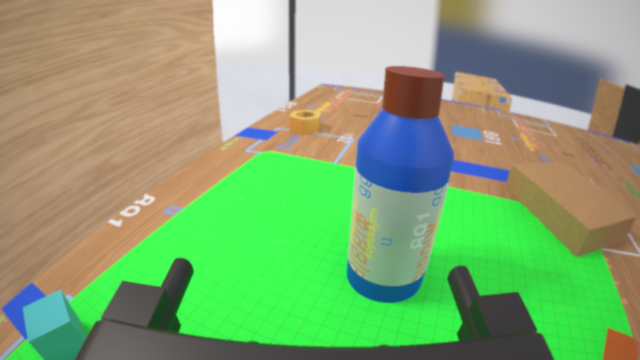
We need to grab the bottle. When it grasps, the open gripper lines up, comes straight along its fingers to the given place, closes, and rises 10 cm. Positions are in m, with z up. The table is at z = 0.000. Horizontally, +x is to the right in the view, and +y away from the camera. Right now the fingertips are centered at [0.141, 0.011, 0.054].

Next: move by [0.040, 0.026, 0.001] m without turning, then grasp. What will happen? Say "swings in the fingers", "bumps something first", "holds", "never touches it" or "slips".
never touches it
